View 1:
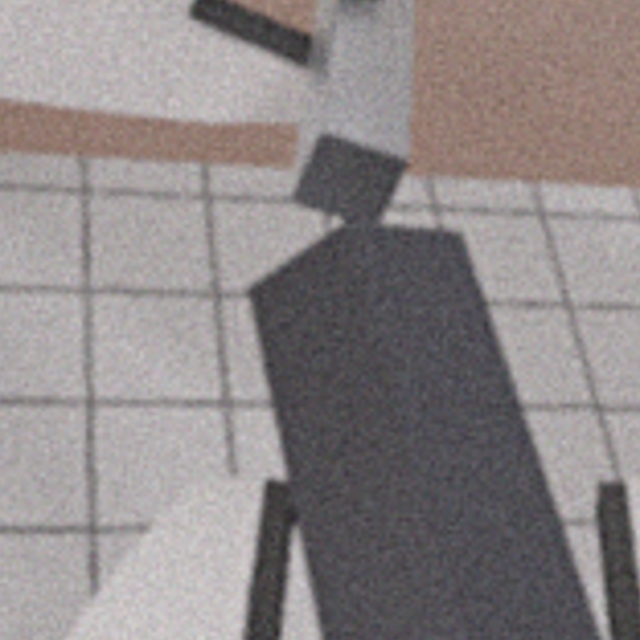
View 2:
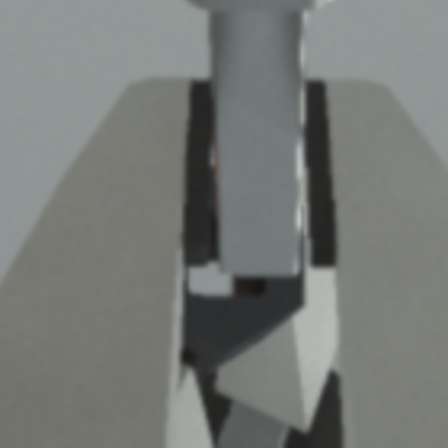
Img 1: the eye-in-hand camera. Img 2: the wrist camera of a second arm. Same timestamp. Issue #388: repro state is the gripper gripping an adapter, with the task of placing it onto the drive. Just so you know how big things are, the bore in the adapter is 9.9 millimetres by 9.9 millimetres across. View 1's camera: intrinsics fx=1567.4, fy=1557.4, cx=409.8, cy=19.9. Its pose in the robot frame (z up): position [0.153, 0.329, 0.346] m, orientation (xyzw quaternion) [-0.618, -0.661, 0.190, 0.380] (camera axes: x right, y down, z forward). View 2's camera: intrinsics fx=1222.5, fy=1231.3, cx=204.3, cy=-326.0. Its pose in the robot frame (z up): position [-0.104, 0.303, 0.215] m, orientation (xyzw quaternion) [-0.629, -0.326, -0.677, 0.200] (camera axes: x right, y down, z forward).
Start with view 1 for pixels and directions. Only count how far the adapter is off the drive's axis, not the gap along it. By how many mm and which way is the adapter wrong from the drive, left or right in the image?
2 mm right
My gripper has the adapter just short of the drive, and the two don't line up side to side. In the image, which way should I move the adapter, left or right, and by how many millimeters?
Left, 2 mm
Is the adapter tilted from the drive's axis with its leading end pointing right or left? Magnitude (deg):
left, 16°
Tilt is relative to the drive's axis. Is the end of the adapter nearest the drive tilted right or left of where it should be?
left
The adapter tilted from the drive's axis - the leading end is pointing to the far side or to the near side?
near side
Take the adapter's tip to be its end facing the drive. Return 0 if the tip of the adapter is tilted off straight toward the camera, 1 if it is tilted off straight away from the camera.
0
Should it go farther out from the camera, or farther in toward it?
Farther in toward the camera, 5 mm.
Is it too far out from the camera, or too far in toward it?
Too far out from the camera, 5 mm.
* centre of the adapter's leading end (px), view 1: [362, 293]
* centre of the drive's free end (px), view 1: [349, 181]
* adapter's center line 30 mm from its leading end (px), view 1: [443, 585]
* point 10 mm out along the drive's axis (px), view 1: [343, 245]
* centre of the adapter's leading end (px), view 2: [227, 252]
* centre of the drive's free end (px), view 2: [258, 235]
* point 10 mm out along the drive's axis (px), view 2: [258, 275]
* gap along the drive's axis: 0.011 m
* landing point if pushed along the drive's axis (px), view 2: [225, 208]
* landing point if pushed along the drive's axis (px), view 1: [367, 221]
